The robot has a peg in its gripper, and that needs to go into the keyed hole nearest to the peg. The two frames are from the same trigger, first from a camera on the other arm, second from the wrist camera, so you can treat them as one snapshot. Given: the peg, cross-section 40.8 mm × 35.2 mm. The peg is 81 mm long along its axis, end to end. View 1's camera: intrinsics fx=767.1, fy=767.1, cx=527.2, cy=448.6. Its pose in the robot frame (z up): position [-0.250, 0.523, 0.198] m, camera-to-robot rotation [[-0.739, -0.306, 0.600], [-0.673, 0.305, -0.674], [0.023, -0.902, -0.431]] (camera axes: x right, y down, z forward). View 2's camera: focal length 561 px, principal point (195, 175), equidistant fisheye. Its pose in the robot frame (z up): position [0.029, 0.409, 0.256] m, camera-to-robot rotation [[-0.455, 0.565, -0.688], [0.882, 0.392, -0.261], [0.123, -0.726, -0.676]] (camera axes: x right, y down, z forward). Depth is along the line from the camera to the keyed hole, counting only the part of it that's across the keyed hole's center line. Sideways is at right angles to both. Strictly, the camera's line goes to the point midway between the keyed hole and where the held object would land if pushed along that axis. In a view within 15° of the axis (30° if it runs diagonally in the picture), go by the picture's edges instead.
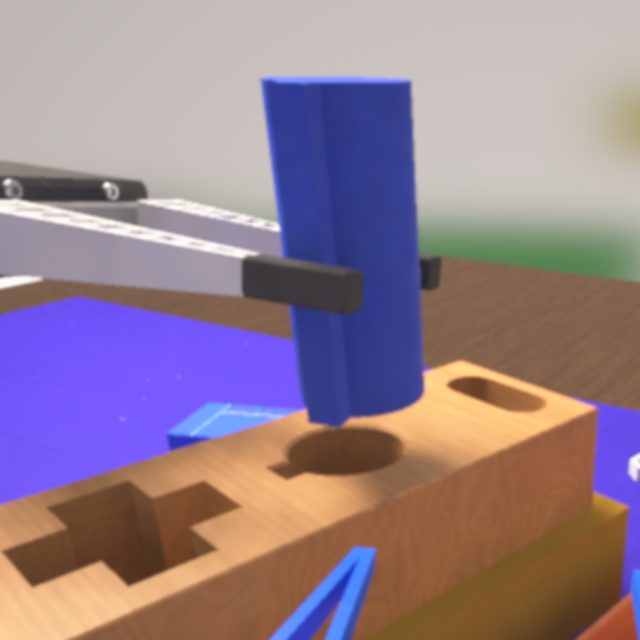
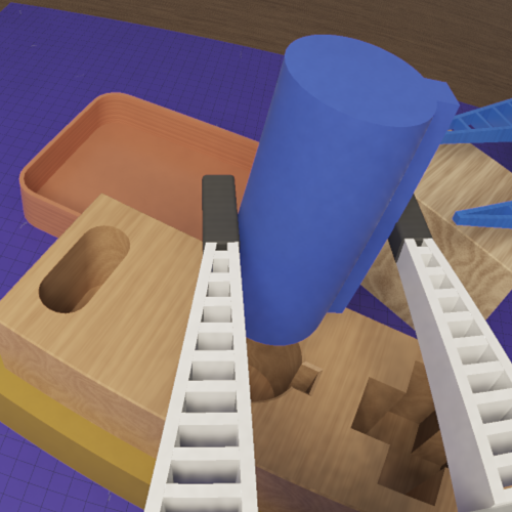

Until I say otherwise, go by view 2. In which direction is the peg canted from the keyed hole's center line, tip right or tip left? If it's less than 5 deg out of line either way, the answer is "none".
none
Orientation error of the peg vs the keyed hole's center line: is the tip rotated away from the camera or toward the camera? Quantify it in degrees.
toward, 1 deg
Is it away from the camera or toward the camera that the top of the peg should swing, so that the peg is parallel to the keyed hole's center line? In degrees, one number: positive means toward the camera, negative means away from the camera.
1
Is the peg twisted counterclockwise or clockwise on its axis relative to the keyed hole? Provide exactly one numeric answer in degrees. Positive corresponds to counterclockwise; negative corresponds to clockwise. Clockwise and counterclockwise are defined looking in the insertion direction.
27
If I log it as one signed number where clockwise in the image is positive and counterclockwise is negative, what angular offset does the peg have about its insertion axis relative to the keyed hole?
-27°
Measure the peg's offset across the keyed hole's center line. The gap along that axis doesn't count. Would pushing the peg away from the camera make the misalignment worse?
Yes
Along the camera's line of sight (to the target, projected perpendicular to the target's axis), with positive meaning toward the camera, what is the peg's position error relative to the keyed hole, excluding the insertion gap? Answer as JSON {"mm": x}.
{"mm": -8.8}
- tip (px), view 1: (363, 391)
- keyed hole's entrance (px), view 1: (346, 447)
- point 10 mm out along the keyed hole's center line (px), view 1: (343, 417)
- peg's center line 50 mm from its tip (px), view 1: (348, 213)
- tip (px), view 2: (270, 296)
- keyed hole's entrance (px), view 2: (251, 351)
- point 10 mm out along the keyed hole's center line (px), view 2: (257, 336)
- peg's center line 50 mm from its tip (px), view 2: (321, 180)
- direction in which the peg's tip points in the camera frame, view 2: [-0.16, 0.73, 0.67]
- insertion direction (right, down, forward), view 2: [-0.12, 0.73, 0.68]
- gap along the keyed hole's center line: 20.3 mm
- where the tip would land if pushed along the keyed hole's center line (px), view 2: (257, 330)
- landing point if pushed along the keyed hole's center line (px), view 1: (368, 455)
